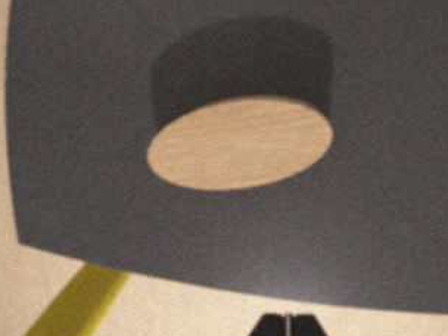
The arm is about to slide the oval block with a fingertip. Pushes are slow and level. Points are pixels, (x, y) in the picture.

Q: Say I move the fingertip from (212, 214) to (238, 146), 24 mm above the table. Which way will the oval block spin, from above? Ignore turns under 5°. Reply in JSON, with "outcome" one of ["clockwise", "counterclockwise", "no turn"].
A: {"outcome": "no turn"}
